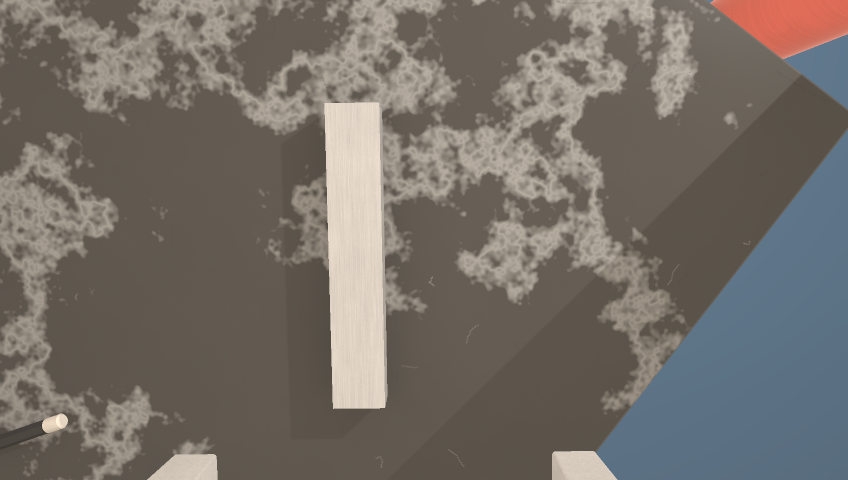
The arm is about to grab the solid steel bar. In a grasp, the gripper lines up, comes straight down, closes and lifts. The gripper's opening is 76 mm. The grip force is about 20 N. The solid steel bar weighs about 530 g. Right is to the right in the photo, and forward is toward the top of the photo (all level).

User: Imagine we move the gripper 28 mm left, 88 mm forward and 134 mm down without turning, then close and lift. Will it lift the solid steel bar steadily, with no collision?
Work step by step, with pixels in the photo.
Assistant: Open fingertips: (267, 146) and (427, 144)
Their height above the table: 25 mm
Way in: clear.
Between the pads: nothing. They close 8 mm short of it.
Answer: No

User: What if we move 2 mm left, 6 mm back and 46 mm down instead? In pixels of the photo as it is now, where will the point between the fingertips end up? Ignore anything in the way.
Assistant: (390, 415)

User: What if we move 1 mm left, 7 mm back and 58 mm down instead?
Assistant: (394, 402)

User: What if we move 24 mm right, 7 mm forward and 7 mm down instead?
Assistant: (487, 432)
